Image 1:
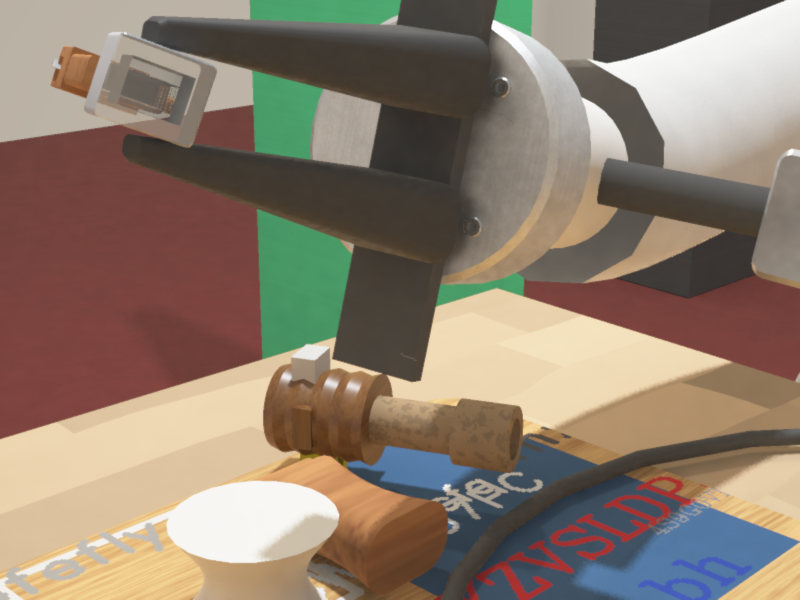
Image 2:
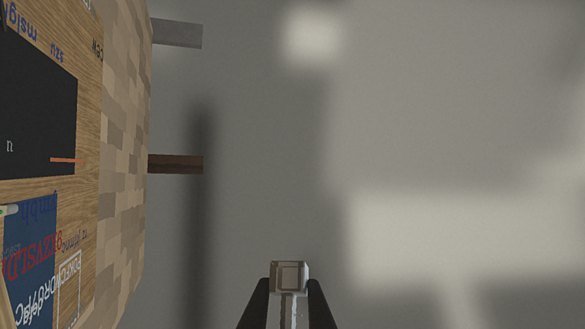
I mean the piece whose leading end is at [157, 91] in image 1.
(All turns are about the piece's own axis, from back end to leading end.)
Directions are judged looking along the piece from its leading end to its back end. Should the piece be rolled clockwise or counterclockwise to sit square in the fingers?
counterclockwise

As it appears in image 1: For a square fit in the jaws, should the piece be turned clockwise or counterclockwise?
counterclockwise

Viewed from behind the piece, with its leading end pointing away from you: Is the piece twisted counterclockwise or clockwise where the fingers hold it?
counterclockwise
